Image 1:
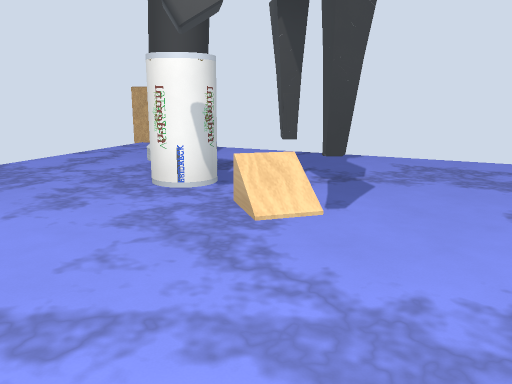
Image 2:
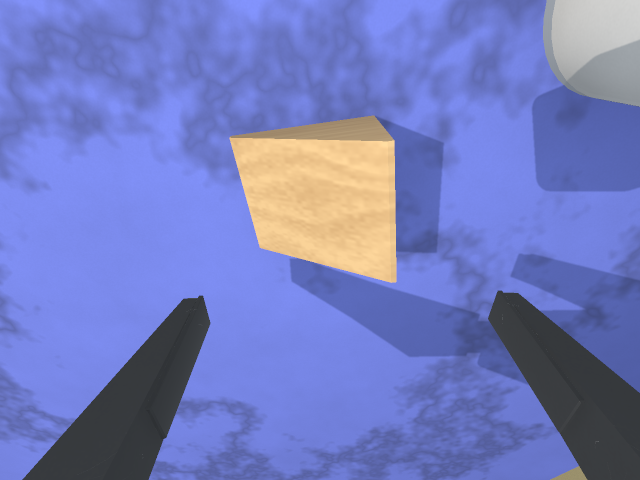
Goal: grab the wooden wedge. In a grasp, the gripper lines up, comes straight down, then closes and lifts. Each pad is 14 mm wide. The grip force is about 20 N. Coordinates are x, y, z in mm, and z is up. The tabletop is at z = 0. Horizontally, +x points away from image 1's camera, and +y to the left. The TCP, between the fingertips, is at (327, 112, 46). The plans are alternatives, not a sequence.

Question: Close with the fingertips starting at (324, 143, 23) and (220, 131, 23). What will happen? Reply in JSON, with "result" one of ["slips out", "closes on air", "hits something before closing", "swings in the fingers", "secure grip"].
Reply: {"result": "hits something before closing"}

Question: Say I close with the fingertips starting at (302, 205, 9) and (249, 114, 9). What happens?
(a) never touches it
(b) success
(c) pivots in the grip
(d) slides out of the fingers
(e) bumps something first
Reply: d

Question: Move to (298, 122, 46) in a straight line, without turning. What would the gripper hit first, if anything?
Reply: Nothing
